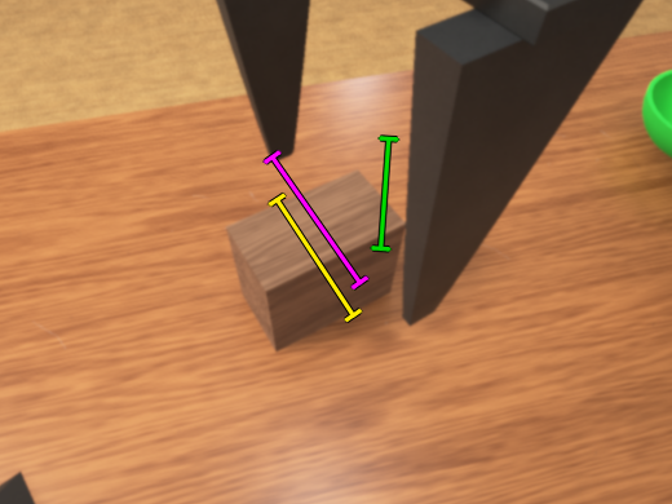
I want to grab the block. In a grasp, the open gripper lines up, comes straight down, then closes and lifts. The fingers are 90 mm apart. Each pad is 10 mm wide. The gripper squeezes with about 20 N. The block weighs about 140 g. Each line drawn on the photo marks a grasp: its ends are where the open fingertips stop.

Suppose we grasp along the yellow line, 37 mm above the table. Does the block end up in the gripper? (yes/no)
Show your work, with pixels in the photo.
Open fingertips: (277, 199) and (353, 315)
Way in: clear.
The fingers overlap it by 29 mm from their tips.
Width at the pads: 44 mm
Once gripped, the pads press on it head-on.
Weight: about 140 g
Center of mass: (316, 262), 1 mm horizontally from the middle of where it's gripped
The pads can hold that.
Answer: yes
